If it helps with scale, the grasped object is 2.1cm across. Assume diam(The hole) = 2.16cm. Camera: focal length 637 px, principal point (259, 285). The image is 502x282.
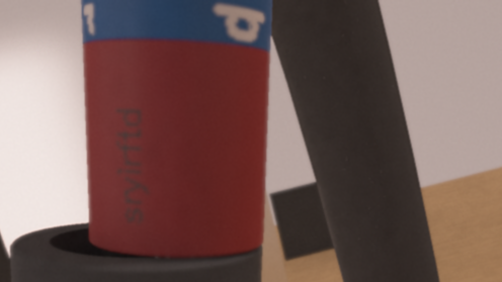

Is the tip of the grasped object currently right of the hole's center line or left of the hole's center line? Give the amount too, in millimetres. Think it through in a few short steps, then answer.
Leading end at (177, 241), hole at (140, 239)
Gap along the axis ≈ 0.1 mm
Pushed straight in, it lands at (177, 242)
Its miss has a component of 37.5 px right
Scale that way ≈ 8.2 px/mm
Offset = 37.5 / 8.2 = 4.6 mm
Final answer: right, 4.6 mm

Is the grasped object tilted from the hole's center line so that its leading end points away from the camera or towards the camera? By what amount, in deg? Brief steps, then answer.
If it were straight, the grasped object would be seen about 79° from end-on
It's seen about 79° from end-on
Its back end leans 79 - 79 = 0°
Final answer: 0°
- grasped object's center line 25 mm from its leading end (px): (178, 23)
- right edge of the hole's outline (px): (226, 239)
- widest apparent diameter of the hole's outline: 178 px
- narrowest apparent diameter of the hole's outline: 33 px
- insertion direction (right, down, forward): [-0.03, 0.97, 0.25]
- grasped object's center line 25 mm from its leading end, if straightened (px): (178, 23)
